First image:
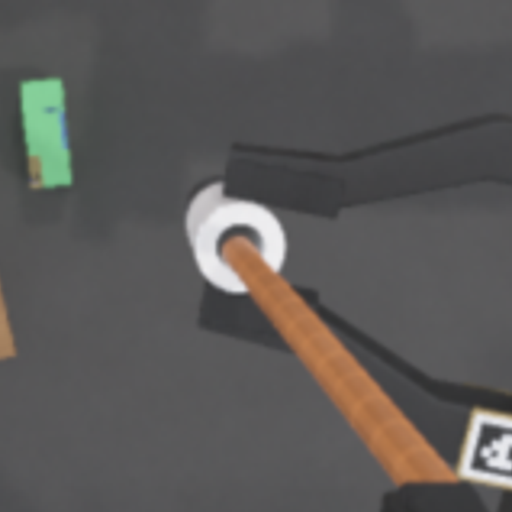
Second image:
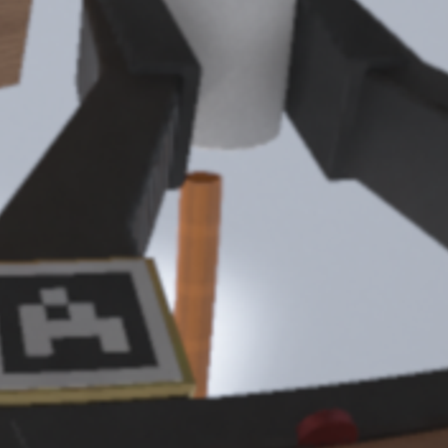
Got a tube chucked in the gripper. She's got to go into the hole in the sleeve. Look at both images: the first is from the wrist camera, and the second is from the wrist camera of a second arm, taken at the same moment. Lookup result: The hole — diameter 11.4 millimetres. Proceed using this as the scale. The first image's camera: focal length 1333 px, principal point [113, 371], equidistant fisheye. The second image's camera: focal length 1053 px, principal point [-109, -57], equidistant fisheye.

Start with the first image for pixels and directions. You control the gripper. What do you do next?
Swing the tube's back end 6° left and 3° toward the top of the picture, pivoting on its tip. Move the tube 1.6 mm right. Then push it straight in.
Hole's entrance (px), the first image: [240, 247]
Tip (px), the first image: [237, 252]
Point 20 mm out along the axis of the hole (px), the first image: [250, 267]
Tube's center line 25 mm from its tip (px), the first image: [263, 283]
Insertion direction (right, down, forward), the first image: [-0.01, -0.29, 0.96]
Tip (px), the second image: [201, 177]
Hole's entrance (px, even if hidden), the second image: [214, 125]
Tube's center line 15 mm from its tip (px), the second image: [196, 266]
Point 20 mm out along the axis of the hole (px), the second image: [201, 242]
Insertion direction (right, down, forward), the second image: [0.00, -0.98, -0.21]
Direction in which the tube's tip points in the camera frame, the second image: [-0.03, -1.00, -0.09]
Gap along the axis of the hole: 9.4 mm
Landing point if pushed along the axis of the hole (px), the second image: [207, 121]
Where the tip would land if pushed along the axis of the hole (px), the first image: [233, 243]
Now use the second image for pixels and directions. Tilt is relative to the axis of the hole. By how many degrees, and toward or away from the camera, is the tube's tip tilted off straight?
6 degrees, away from the camera.
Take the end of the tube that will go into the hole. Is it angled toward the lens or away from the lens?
Away from the lens
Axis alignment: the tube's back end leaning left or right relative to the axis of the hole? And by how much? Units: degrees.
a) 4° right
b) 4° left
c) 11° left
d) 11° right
a
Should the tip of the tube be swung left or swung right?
It should be swung right.
